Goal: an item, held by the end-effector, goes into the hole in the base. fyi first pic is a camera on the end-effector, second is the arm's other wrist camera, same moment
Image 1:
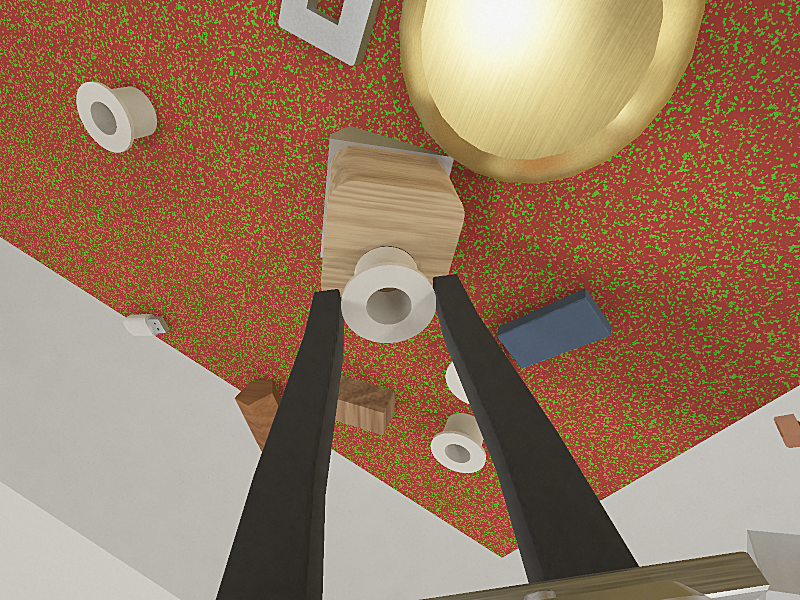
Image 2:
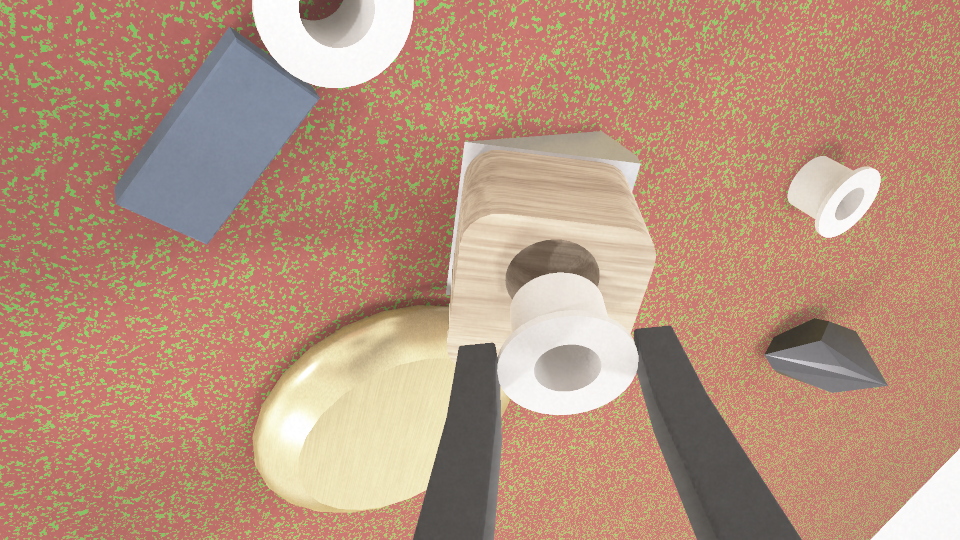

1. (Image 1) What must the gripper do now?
Swing the item's tail end 3 degrees away from the camera, pivoting on its leading end. Move the item 4.3 mm away from the camera. Then push it straight in.
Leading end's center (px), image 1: (386, 275)
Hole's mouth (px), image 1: (386, 273)
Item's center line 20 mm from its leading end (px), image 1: (388, 304)
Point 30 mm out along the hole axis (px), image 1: (392, 319)
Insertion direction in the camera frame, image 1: [-0.10, -0.61, 0.78]
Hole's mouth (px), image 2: (552, 279)
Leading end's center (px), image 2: (556, 309)
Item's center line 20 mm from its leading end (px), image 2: (566, 364)
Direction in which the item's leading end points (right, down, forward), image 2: [-0.02, -0.61, 0.79]
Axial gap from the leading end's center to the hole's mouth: 7.8 mm
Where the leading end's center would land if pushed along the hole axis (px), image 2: (553, 291)
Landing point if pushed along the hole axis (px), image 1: (384, 264)
